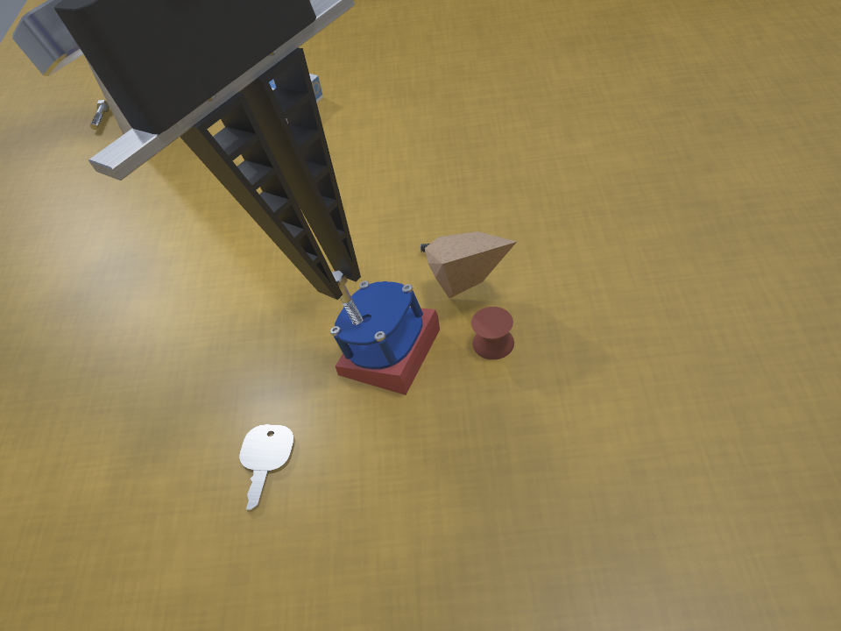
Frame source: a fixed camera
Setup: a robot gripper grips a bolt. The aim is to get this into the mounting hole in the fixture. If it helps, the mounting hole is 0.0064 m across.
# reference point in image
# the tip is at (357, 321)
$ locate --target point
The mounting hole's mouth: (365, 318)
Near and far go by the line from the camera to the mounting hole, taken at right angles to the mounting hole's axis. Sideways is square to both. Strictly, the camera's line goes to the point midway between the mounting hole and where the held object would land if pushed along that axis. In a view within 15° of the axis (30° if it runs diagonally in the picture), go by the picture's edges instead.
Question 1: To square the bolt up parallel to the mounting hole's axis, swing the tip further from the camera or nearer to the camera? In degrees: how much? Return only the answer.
0 degrees

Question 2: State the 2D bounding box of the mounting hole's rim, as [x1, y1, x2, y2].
[360, 314, 371, 322]

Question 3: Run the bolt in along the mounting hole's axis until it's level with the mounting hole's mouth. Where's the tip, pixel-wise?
(359, 325)

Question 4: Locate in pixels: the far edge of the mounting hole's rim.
(364, 315)

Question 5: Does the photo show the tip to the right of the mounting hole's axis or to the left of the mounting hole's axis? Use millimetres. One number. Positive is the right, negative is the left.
-5

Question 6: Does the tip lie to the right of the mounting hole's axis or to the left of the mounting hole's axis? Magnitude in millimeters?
Left, 5 mm

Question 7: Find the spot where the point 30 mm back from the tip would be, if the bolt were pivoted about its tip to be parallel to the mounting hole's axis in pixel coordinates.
(336, 281)

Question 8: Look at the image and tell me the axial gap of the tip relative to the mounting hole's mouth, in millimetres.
3 mm

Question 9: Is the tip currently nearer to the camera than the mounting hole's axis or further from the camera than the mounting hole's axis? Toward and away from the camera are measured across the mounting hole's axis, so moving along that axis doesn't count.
Nearer

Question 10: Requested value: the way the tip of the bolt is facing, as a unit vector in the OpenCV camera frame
[0.30, 0.69, 0.66]

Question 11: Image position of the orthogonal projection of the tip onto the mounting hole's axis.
(364, 314)

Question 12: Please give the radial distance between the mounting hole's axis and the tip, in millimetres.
5 mm
